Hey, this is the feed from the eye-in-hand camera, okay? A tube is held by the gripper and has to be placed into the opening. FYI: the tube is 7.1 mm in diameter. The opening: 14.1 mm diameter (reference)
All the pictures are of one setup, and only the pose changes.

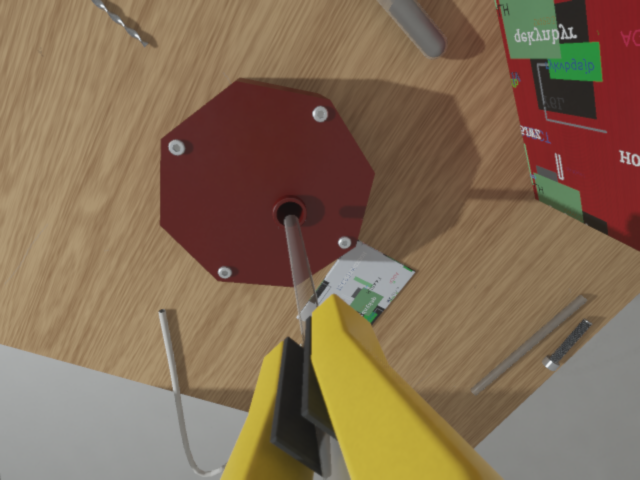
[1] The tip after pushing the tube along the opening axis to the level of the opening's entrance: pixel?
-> [290, 214]

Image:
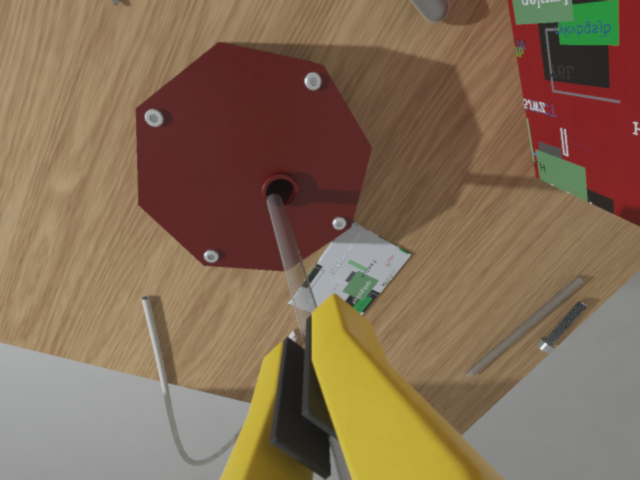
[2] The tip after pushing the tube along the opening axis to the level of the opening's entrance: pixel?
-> [273, 198]

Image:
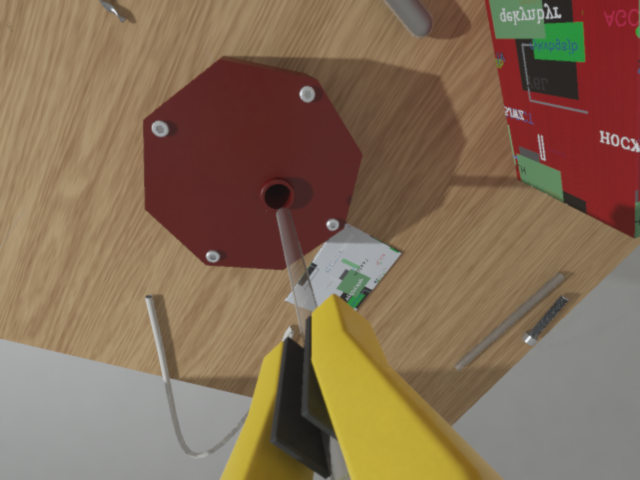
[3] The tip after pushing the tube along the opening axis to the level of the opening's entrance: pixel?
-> [280, 203]

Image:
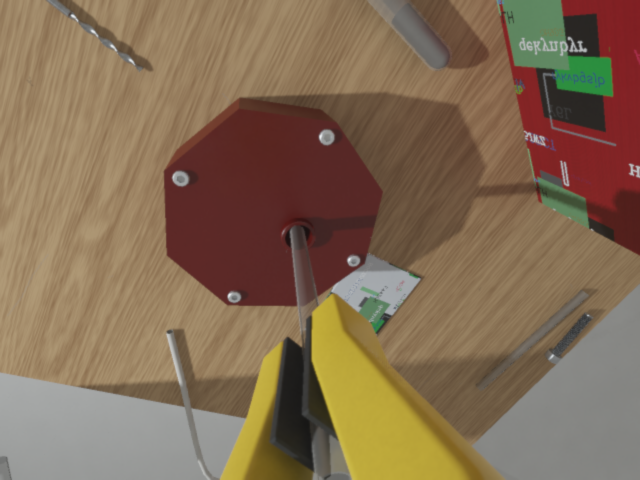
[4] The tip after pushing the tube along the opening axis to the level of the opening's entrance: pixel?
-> [297, 231]

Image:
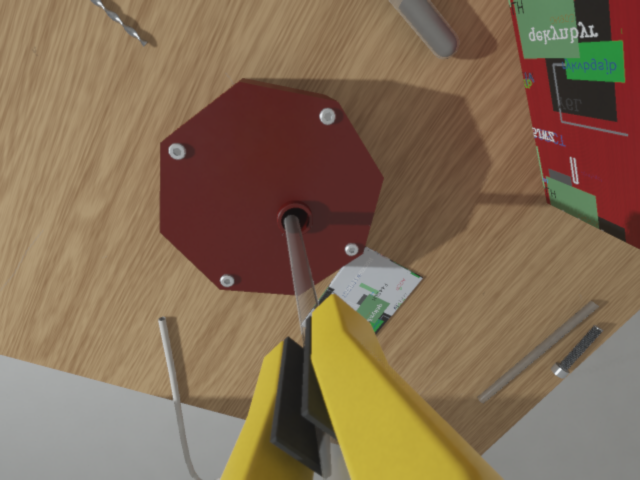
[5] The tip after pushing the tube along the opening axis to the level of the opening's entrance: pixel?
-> [291, 221]

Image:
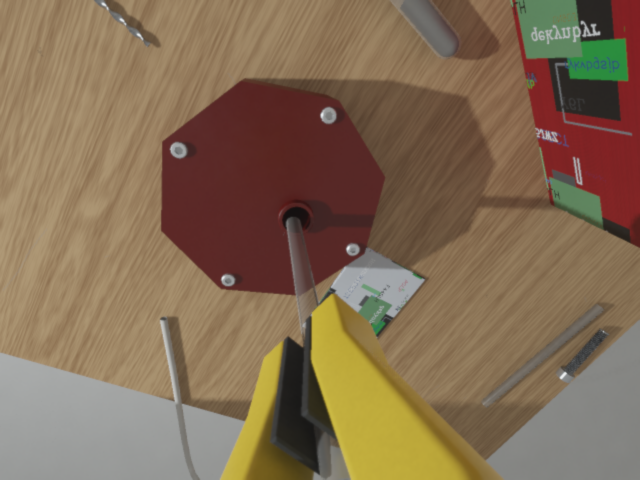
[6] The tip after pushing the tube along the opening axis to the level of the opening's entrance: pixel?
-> [293, 223]

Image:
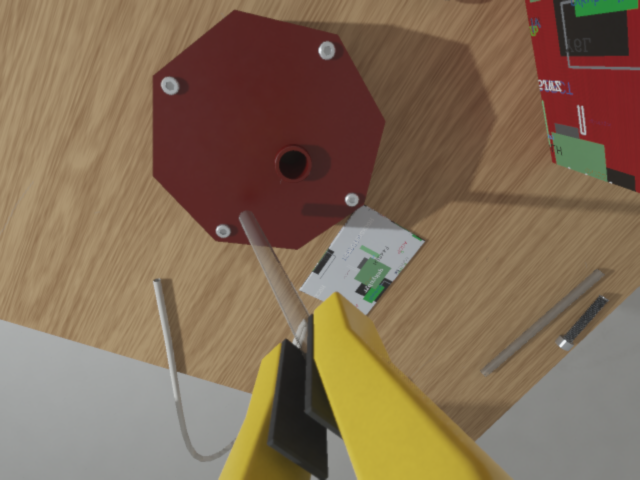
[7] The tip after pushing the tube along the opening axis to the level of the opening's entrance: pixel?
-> [247, 210]
